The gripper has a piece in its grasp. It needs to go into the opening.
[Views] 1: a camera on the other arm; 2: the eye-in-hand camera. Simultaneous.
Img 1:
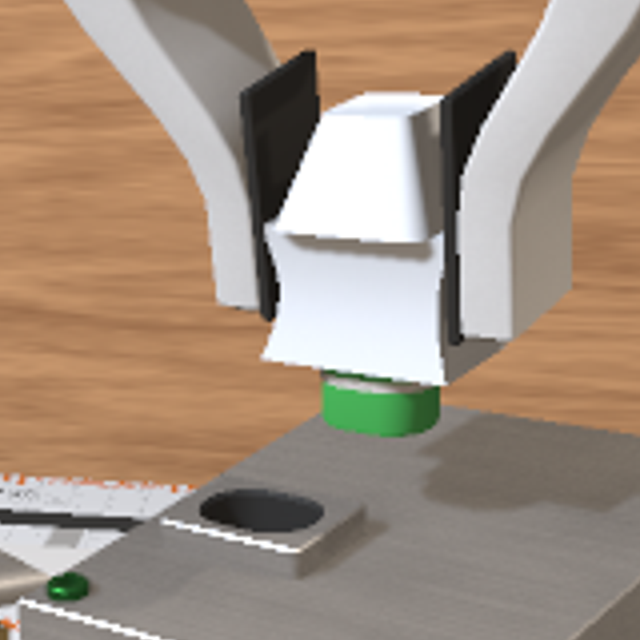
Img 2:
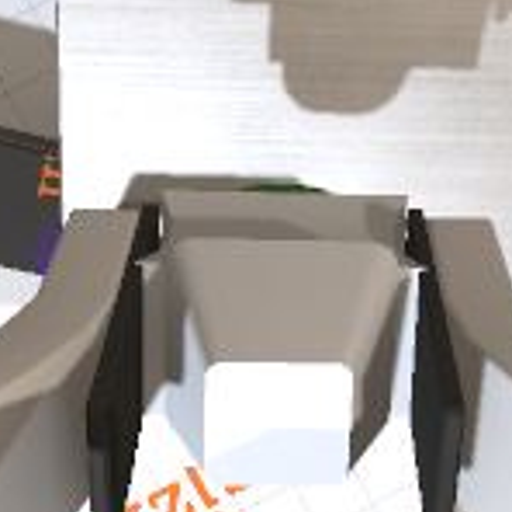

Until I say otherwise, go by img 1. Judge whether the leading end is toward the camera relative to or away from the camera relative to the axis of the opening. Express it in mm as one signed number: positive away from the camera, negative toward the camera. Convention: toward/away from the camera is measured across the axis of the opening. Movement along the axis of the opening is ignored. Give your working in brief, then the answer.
Img 1: leading end at (379, 419), opening at (260, 510)
Img 2: leading end at (284, 226), opening at (199, 279)
Let g be the gap along the axis, d the offset away from img 1's camera, and s the offset to the right in img 1
s ≈ 17.1 mm
In img 1 it looks 12.6 mm out along the axis: 0.91 g + 0.41 d - 0.01 s = 12.6
In img 2 it looks -8.6 mm out along the axis: 0.43 g - 0.67 d - 0.6 s = -8.6
Solving: g = 11.8 mm, d = 5.1 mm
So: +5.1
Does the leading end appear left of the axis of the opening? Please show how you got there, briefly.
Leading end at (379, 419), opening at (260, 510)
Gap along the axis ≈ 11.8 mm
Pushed straight in, it lands at (378, 492)
Its miss has a component of 117.7 px right
Scale that way ≈ 6.9 px/mm
Offset = 117.7 / 6.9 = 17.1 mm
So: No
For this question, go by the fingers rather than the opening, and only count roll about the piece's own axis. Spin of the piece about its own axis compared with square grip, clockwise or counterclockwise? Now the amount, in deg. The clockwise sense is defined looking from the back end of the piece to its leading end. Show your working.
Across its leading end, its midline runs from (330, 411) to (431, 428)
Square in the fingers, that would run from (330, 411) to (431, 428)
So it's rolled about 0°
So: 0 degrees
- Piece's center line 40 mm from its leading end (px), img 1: (384, 147)
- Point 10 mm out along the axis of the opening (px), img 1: (259, 449)
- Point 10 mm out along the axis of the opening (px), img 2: (192, 312)
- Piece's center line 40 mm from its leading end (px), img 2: (279, 391)
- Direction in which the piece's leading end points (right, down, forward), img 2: [-0.07, -0.26, 0.96]
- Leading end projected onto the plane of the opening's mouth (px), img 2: (285, 193)
